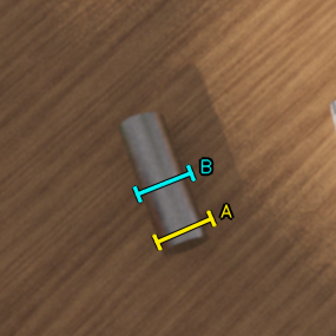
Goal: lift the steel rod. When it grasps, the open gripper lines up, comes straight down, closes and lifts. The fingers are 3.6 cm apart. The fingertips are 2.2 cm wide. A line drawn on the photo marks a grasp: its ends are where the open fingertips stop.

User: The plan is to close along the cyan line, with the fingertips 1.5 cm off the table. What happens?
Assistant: It's held firmly, and lifts cleanly.
